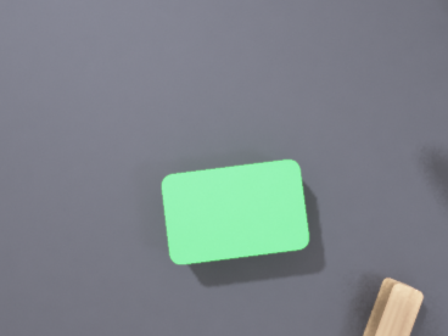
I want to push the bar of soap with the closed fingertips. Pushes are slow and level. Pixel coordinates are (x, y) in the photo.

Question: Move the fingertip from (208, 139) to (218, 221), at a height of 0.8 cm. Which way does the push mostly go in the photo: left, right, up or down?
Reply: down

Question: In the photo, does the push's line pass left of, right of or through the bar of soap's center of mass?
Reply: Left of it

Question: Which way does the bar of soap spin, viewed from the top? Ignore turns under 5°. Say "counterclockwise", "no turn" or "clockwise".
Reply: counterclockwise
